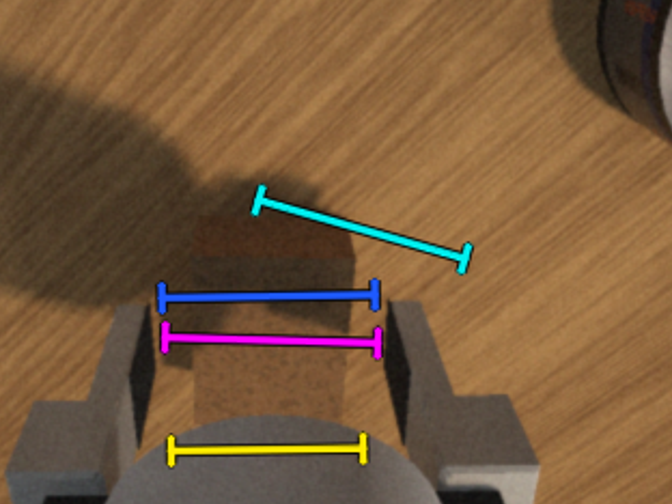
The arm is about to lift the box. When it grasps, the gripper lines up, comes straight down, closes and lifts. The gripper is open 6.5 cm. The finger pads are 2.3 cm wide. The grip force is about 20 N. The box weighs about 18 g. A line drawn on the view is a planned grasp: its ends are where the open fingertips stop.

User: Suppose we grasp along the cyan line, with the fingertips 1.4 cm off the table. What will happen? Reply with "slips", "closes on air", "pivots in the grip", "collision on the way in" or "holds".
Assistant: slips
